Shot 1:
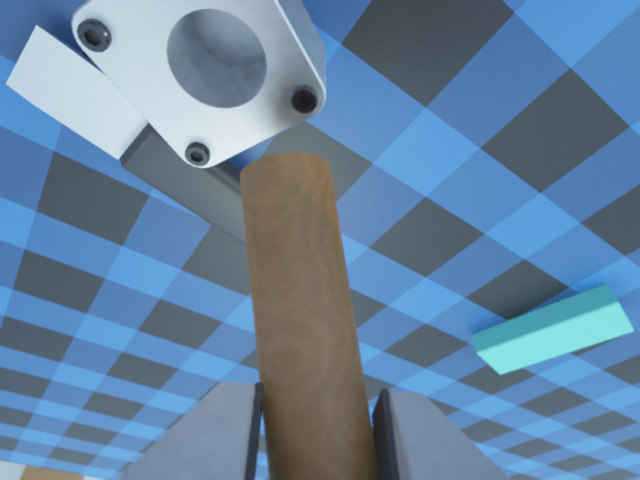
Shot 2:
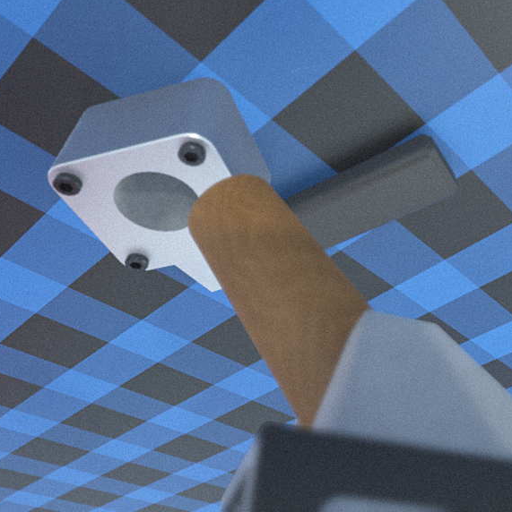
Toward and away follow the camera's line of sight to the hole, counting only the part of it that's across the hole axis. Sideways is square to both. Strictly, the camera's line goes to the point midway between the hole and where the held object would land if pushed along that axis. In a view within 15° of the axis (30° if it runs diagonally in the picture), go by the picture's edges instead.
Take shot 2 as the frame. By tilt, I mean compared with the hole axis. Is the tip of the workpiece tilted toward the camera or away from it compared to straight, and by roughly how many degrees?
Away from the camera, 13.8°

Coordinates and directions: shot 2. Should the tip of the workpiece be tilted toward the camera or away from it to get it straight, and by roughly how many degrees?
Toward the camera, 13.8°

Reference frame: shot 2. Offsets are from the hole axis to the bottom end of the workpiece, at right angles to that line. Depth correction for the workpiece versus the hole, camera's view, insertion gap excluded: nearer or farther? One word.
farther

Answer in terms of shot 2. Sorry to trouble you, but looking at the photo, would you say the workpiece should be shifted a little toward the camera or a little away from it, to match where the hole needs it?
away

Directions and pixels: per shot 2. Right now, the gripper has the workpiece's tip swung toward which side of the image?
Left

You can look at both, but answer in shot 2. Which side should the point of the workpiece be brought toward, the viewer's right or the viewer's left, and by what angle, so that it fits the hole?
The viewer's right, 28.1°

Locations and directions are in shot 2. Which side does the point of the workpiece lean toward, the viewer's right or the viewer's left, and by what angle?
The viewer's left, 28.1°

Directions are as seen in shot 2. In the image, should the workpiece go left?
Yes

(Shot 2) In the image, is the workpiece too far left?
No
